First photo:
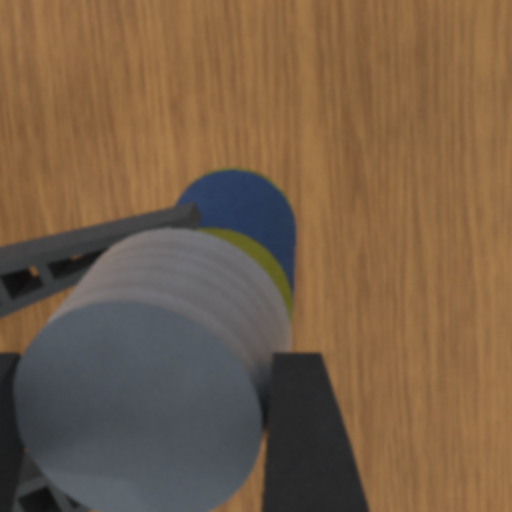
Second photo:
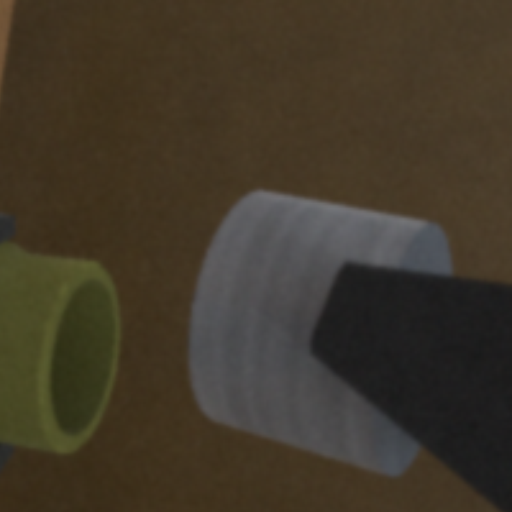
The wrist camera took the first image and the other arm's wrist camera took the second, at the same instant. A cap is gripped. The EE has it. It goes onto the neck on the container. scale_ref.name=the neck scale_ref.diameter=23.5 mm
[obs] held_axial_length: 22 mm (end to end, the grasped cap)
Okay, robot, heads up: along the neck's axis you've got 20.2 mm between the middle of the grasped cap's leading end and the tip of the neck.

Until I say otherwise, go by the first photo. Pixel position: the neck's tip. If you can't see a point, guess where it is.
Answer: [201, 342]
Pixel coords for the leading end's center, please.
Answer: [183, 330]
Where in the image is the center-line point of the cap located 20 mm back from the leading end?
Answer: [141, 407]
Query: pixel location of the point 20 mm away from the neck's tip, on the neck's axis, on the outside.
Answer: [186, 392]
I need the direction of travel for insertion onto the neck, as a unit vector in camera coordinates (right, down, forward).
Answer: [0.00, -0.30, 0.95]
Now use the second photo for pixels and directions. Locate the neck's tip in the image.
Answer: [84, 355]
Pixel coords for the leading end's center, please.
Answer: [243, 303]
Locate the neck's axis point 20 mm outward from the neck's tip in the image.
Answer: [232, 376]
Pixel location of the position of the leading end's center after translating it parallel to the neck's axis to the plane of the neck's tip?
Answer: [96, 286]
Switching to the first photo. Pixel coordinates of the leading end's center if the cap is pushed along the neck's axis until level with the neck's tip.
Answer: [198, 286]
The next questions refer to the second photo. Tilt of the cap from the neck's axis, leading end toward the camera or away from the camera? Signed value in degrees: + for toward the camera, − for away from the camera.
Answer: -8
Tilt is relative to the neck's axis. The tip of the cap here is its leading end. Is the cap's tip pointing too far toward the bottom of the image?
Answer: No
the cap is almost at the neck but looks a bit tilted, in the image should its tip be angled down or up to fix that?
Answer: its tip should be angled down.
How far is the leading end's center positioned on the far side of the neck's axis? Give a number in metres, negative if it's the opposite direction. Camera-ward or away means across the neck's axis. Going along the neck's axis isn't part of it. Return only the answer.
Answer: 0.0005
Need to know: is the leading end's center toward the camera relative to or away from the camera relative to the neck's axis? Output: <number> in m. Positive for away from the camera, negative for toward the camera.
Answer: 0.0005
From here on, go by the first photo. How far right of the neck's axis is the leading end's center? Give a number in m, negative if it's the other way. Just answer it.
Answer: -0.0028
